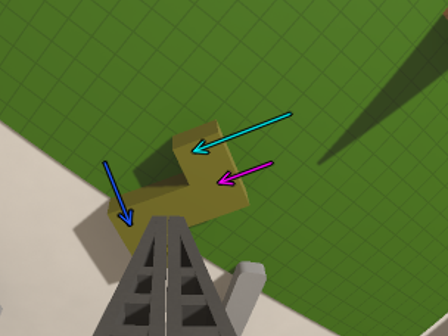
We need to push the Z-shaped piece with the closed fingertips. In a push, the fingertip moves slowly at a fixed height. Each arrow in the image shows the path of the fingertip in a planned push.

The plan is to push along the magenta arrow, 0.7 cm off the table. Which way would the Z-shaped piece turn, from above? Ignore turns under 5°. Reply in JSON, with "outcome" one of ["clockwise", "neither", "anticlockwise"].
{"outcome": "neither"}
